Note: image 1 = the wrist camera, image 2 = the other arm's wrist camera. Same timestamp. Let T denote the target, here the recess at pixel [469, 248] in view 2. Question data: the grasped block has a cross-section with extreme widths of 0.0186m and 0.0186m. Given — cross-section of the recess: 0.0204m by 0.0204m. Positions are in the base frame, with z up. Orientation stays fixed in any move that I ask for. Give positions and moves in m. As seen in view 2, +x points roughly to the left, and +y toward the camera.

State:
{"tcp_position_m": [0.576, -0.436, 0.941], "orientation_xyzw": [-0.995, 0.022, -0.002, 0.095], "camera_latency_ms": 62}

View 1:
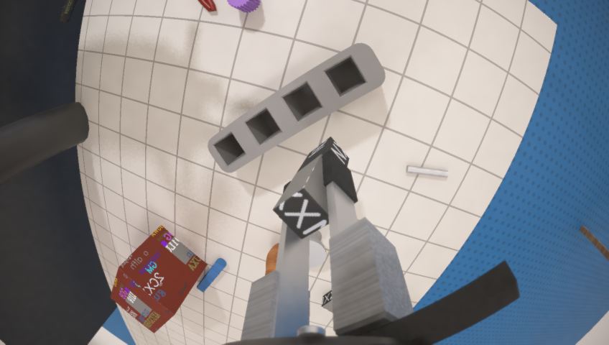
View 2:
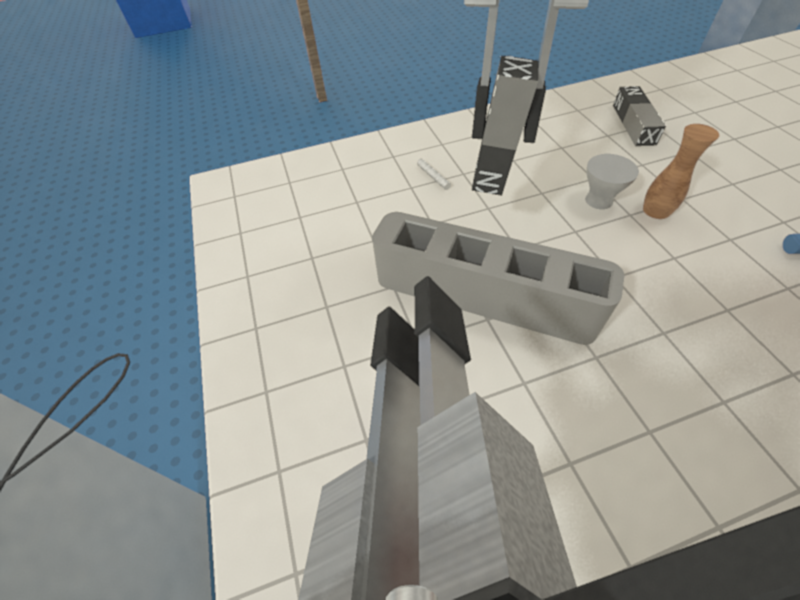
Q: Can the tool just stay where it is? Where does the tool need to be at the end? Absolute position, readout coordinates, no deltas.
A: [0.576, -0.436, 0.941]

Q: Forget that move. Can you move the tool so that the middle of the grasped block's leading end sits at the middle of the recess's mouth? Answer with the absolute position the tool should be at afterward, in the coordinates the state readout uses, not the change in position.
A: [0.583, -0.399, 0.922]
